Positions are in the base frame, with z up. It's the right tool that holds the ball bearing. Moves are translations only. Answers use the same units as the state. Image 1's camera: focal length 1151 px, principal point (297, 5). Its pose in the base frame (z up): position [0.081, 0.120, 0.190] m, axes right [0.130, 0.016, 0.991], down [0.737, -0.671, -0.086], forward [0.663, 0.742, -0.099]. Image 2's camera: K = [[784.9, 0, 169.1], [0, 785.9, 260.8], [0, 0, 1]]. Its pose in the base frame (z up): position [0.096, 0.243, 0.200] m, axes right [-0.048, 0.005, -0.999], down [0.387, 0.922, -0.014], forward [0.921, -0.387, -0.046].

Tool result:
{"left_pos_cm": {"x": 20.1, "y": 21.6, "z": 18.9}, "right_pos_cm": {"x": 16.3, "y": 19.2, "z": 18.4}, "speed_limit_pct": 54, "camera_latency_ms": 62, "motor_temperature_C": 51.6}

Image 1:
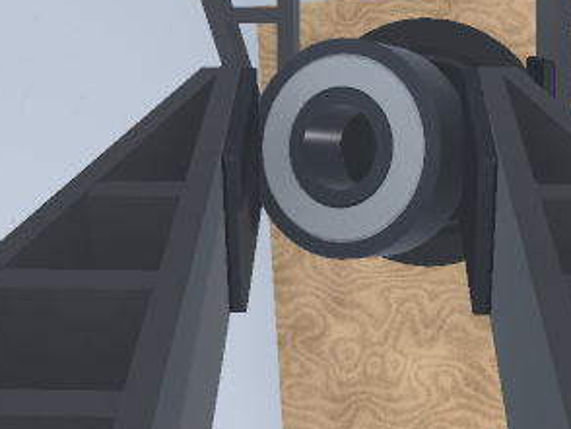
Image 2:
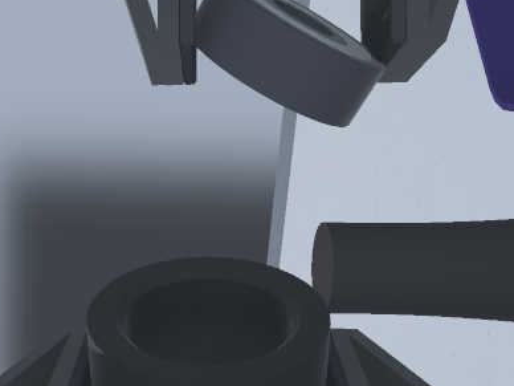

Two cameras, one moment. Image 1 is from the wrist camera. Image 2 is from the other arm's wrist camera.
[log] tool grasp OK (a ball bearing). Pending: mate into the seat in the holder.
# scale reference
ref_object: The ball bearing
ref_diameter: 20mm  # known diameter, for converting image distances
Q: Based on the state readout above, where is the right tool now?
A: {"x": 16.3, "y": 19.2, "z": 18.4}
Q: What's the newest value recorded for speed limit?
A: 54%
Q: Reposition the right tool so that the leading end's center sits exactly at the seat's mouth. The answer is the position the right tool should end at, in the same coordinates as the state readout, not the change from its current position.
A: {"x": 18.5, "y": 21.1, "z": 18.9}
